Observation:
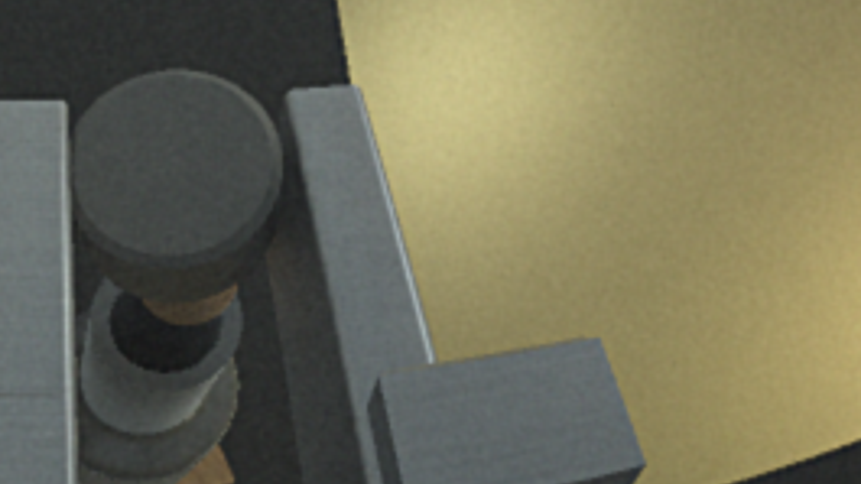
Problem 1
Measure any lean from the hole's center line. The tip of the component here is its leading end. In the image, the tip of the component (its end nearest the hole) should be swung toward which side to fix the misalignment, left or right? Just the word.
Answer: left

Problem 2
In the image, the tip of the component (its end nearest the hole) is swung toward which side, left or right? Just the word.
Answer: right

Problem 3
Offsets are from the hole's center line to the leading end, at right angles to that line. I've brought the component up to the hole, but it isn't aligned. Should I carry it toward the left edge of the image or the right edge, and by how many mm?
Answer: The left edge, 1 mm
